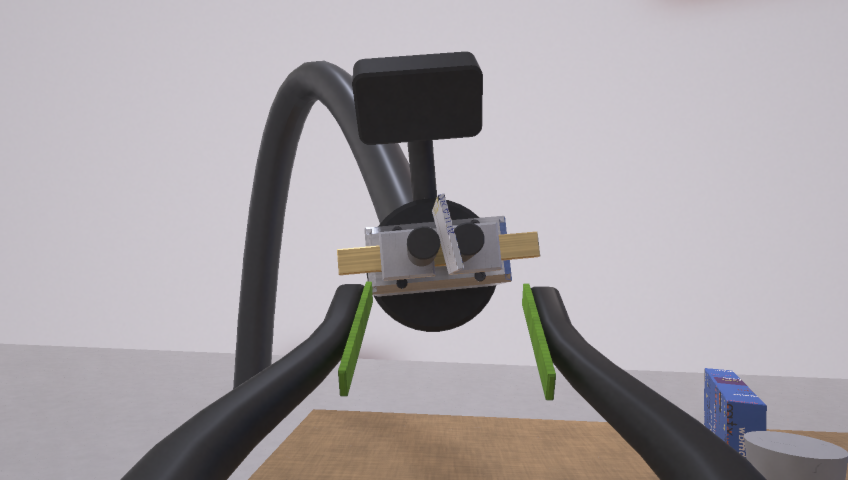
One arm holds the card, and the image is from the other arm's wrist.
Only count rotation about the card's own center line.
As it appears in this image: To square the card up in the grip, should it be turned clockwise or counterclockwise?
clockwise
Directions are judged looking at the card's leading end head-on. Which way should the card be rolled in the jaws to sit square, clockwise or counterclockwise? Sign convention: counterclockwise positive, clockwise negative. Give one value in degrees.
-9
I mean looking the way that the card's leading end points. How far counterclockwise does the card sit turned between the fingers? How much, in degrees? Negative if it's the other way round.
-9
